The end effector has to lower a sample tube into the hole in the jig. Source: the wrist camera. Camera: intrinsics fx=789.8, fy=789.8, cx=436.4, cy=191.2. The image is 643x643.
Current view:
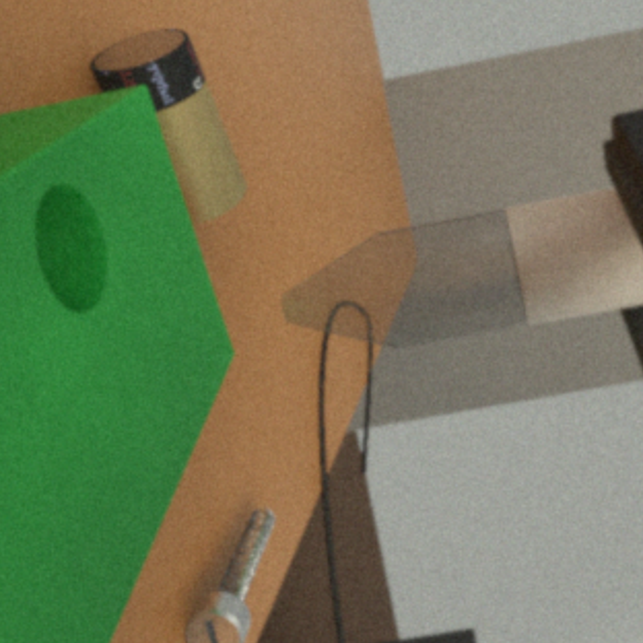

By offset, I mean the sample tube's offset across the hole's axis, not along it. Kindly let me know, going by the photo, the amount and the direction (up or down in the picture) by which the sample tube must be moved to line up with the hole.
Up, 16.6 mm

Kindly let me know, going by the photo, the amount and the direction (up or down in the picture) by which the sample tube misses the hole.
Down, 16.6 mm

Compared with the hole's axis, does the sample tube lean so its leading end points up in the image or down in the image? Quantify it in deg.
0.0 deg

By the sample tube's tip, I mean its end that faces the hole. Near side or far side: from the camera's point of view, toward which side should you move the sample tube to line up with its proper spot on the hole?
Far side

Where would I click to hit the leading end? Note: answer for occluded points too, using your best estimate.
(285, 308)

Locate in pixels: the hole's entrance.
(73, 248)

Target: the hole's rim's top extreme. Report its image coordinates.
(63, 183)

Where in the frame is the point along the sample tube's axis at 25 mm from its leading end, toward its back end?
(435, 281)

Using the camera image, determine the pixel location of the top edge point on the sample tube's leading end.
(283, 294)

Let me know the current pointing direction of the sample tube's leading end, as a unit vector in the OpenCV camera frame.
[-0.98, 0.19, 0.06]

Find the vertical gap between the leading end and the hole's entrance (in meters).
0.0359

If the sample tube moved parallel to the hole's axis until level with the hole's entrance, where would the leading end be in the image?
(76, 347)
